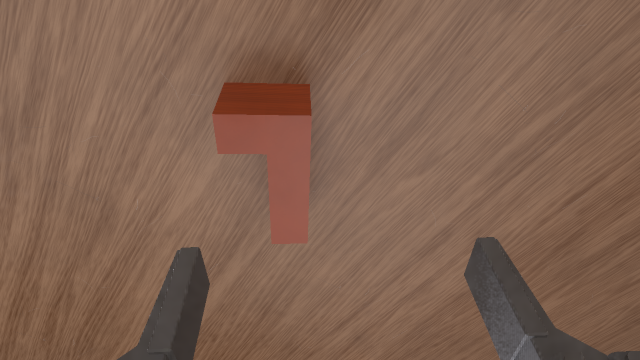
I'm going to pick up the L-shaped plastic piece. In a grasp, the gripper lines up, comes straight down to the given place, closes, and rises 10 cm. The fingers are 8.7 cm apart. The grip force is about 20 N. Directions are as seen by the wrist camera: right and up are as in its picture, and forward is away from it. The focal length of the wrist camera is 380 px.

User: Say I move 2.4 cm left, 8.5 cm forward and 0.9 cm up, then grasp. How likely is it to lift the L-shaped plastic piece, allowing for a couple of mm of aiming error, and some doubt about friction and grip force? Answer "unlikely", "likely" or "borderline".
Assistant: likely

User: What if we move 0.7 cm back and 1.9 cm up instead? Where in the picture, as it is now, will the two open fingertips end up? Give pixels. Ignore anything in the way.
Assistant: (198, 210) and (478, 201)

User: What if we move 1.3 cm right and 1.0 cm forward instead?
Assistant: (249, 259) and (493, 251)

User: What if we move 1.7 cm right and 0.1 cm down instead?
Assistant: (259, 267) and (521, 258)

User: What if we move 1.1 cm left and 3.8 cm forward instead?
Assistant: (206, 245) and (409, 239)
